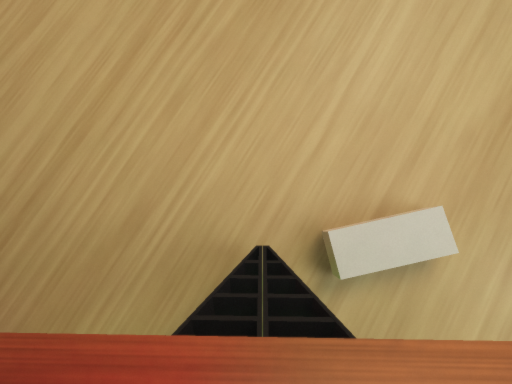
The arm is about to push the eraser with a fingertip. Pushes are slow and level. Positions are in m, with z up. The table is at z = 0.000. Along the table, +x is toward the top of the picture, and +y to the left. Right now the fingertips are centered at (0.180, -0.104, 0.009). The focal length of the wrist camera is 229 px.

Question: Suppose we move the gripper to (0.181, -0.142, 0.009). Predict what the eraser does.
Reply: It slides along with almost no turn.

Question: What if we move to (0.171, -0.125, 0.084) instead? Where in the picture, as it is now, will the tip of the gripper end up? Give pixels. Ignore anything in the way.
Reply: (383, 356)

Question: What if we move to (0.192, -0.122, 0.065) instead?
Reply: (331, 230)

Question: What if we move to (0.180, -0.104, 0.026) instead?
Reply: (262, 260)

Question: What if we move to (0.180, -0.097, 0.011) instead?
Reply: (248, 255)

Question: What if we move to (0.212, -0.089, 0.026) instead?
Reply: (228, 186)
